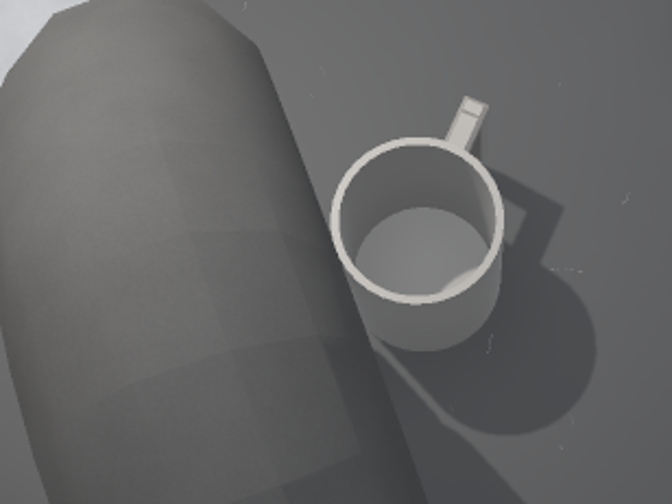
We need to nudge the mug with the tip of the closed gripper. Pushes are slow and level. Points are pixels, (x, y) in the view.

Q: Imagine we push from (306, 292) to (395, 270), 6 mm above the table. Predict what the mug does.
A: It slides along with almost no turn.
